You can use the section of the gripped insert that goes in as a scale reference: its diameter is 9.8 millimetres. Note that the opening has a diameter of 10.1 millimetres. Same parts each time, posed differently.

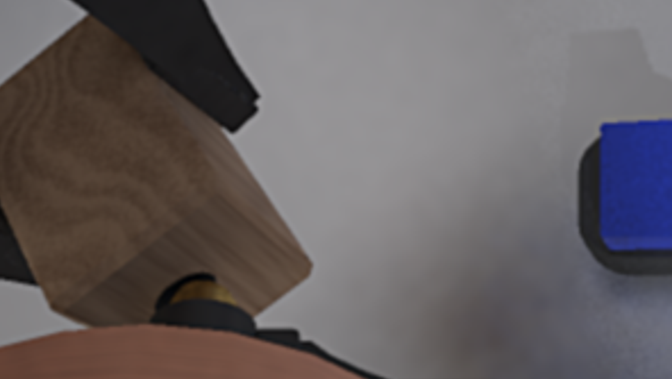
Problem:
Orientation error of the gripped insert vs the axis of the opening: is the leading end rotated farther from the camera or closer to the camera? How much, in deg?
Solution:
Farther, 10 deg
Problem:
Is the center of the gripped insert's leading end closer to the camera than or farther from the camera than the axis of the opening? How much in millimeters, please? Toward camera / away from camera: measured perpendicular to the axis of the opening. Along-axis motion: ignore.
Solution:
Closer, 2.6 mm
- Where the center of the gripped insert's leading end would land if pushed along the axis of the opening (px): [194, 279]

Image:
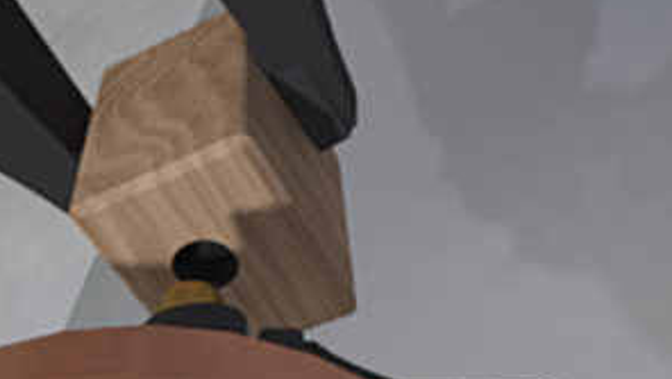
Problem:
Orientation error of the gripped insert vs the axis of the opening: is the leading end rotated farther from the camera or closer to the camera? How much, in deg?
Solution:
Closer, 16 deg
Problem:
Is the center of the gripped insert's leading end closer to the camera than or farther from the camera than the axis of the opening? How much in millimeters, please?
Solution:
Closer, 0.1 mm
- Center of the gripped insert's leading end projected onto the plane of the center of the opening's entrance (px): [192, 264]

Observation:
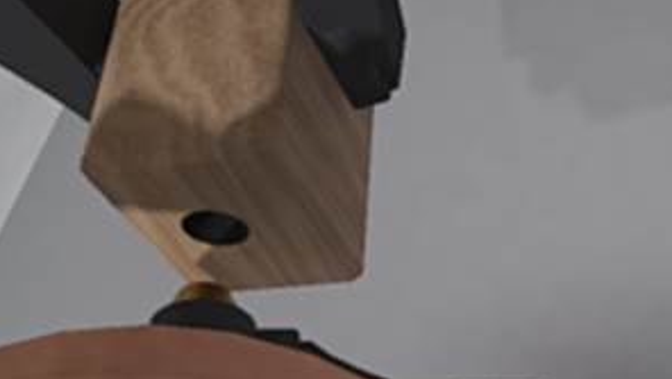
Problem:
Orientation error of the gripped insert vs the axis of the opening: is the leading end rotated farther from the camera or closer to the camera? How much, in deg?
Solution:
Farther, 10 deg
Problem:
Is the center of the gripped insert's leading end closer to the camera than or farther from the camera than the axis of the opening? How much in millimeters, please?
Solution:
Farther, 5.2 mm
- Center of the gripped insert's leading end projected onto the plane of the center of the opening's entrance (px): [212, 246]

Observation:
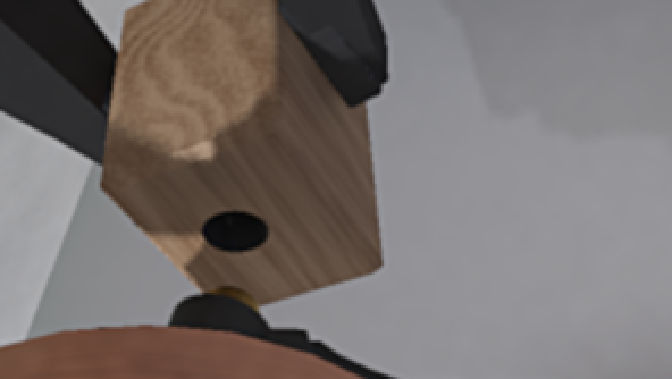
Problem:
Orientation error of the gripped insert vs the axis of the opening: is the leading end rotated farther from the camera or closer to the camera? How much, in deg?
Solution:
Farther, 9 deg
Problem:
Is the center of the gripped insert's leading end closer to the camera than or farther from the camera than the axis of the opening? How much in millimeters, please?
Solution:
Farther, 3.7 mm
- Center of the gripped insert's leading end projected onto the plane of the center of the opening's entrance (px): [234, 247]
